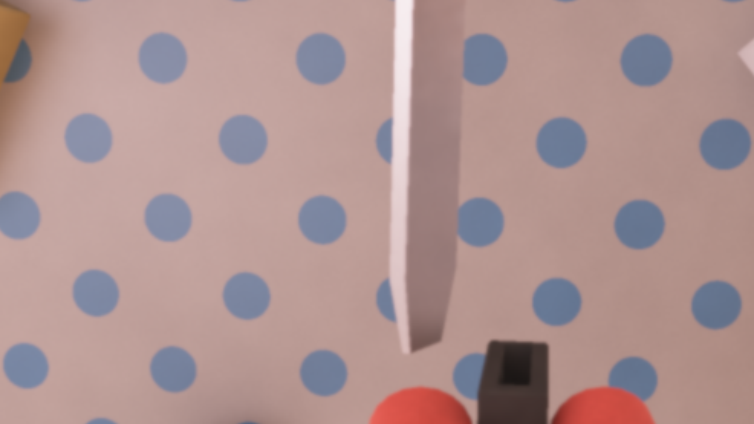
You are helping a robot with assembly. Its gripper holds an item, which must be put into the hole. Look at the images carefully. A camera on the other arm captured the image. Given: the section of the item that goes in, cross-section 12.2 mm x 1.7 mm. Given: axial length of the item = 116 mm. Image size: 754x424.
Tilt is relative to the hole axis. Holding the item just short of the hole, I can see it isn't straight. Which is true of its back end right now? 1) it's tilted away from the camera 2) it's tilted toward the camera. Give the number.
1

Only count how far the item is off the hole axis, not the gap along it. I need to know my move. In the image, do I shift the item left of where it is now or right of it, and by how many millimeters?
Right of it, 10.2 mm

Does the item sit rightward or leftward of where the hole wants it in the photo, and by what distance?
Leftward, 10.2 mm

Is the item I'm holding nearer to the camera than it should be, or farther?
It's nearer than it should be.
